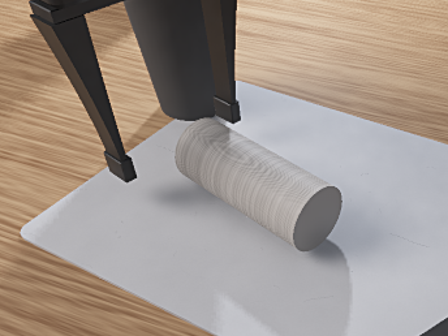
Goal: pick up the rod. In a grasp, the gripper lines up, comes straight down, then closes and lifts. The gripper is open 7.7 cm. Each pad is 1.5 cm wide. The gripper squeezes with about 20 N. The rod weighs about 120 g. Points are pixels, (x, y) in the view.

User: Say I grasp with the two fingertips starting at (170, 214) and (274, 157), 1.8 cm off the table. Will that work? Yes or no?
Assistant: Yes
